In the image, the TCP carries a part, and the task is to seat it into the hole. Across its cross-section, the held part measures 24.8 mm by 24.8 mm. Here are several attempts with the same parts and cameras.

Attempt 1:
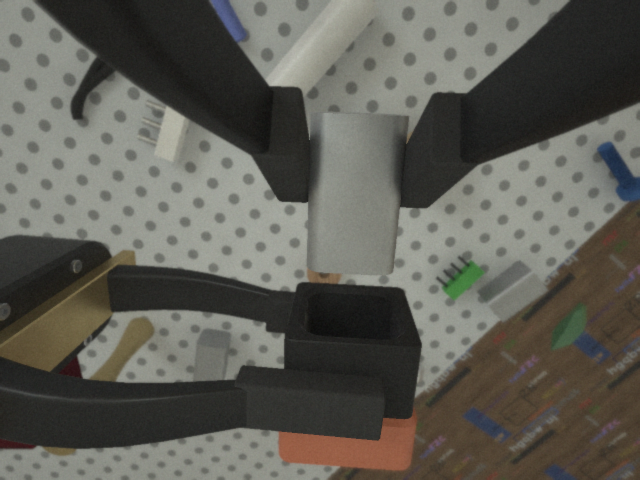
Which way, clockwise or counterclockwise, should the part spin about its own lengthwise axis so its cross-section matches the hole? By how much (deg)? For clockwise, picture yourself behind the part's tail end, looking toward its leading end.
0°
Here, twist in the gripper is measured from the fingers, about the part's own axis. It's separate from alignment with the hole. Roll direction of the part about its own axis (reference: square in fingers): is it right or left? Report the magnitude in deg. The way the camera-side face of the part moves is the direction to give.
0°
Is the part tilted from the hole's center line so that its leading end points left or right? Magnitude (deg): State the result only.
0°
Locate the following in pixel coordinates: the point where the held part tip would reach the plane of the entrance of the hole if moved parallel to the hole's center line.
(345, 311)
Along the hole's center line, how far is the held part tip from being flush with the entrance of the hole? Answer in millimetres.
18.2 mm

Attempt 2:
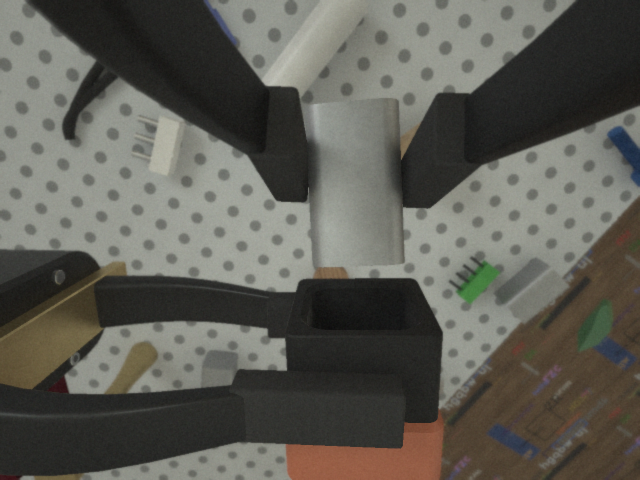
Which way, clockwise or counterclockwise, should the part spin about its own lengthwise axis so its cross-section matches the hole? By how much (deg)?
Counterclockwise, 4°
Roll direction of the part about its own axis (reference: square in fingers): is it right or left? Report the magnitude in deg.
Left, 5°
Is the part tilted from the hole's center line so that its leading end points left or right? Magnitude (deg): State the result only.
Right, 2°
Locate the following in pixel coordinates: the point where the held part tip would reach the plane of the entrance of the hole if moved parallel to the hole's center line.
(358, 296)
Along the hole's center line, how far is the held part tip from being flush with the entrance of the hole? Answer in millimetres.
11.2 mm

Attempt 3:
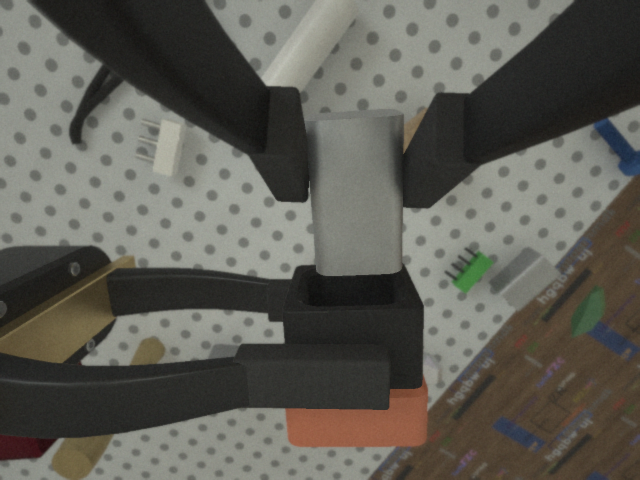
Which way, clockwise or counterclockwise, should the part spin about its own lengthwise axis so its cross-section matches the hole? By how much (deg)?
0°
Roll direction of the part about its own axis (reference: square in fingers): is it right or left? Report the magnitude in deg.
Right, 1°
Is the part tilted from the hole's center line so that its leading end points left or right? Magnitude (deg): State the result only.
0°
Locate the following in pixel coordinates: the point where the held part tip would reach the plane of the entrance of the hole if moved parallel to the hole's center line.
(358, 283)
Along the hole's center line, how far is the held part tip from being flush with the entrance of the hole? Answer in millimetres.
8.7 mm

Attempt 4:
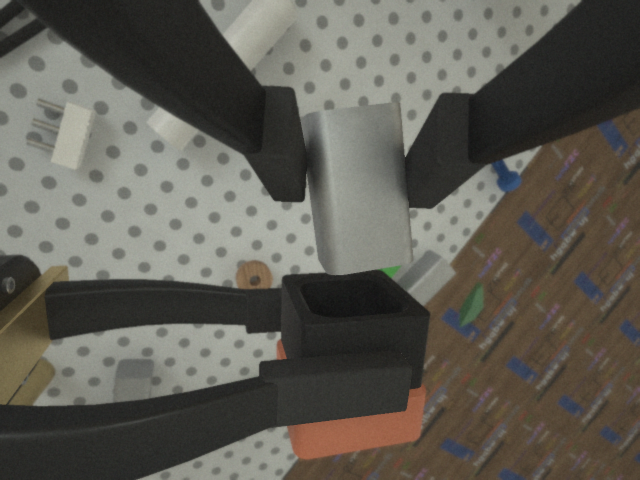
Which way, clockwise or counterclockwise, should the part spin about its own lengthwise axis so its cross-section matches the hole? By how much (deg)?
Counterclockwise, 6°
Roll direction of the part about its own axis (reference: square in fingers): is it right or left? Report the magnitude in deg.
Right, 11°
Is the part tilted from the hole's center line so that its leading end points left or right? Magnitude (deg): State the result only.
Right, 10°
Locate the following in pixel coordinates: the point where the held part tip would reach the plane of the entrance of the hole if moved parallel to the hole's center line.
(359, 301)
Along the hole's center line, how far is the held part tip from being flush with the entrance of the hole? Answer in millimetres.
13.8 mm

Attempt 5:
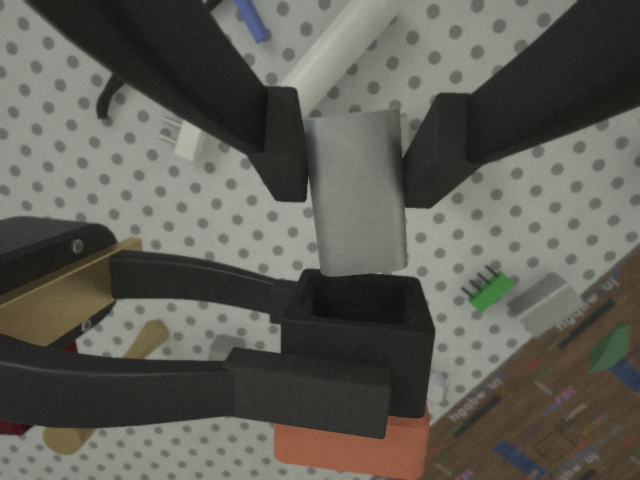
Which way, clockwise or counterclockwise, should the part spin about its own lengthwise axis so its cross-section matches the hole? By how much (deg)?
Clockwise, 4°
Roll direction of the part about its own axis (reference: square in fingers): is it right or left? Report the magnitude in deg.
0°
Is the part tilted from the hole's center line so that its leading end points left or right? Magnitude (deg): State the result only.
Right, 9°
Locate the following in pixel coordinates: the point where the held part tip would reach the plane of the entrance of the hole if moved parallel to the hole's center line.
(360, 285)
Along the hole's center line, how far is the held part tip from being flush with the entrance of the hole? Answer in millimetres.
8.9 mm

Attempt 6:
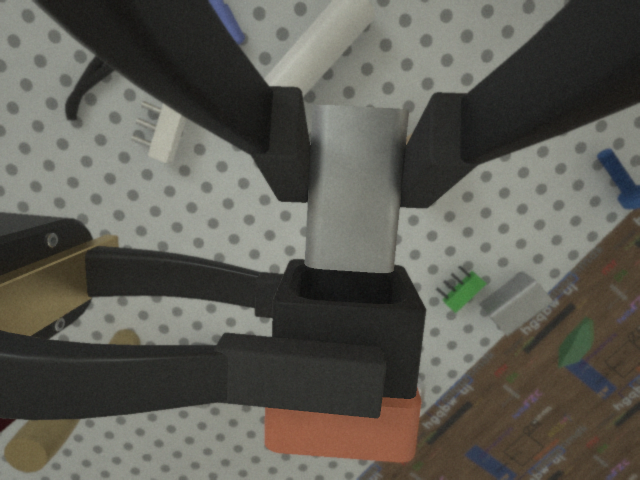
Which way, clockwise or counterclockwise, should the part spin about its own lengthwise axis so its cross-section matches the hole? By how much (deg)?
0°
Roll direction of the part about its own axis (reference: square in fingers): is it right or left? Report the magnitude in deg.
0°
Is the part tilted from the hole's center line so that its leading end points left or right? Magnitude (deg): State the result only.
0°
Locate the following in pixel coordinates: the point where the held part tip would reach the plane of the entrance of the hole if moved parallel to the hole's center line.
(347, 277)
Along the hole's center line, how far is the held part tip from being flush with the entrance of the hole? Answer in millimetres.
5.6 mm

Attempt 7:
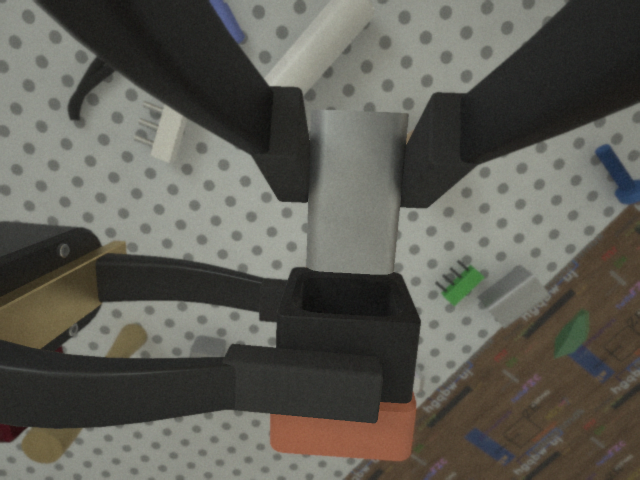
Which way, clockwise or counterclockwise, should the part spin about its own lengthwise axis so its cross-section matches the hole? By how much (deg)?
0°
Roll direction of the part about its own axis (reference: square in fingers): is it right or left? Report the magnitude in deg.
0°
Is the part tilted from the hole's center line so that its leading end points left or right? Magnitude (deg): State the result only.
0°
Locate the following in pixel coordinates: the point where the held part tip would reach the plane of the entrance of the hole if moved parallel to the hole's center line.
(347, 290)
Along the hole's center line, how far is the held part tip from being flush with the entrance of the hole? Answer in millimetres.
10.4 mm

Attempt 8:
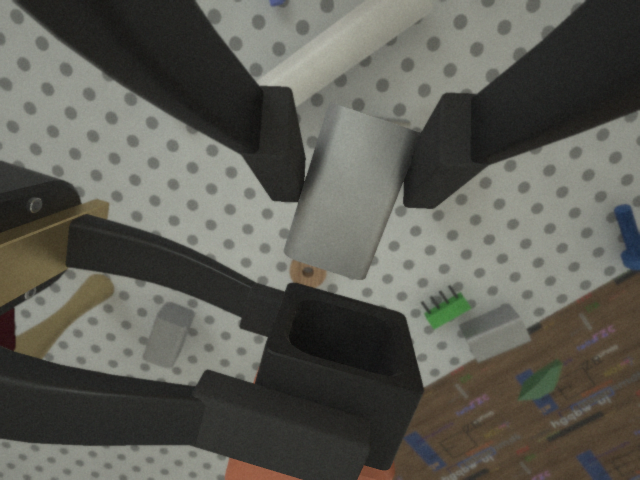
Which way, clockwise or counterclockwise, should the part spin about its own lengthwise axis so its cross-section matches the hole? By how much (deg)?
0°
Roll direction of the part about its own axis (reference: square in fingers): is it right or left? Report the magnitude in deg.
Left, 1°
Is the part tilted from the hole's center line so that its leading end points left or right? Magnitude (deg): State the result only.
Left, 2°
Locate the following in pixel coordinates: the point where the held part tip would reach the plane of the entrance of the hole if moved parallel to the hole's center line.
(315, 290)
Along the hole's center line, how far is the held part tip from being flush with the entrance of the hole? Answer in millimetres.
12.7 mm
